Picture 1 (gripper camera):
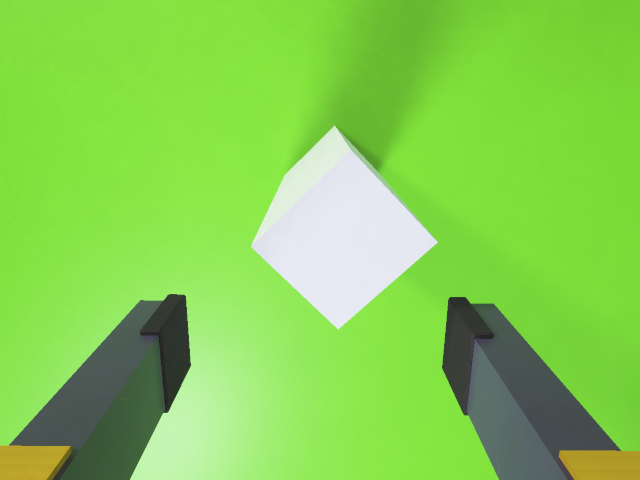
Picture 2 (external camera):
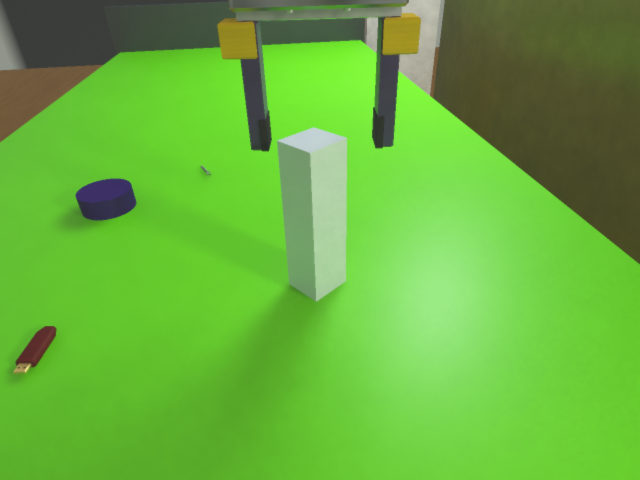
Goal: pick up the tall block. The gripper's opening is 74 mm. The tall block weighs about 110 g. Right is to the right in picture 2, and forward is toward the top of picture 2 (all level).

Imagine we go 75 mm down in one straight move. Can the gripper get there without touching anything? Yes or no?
No
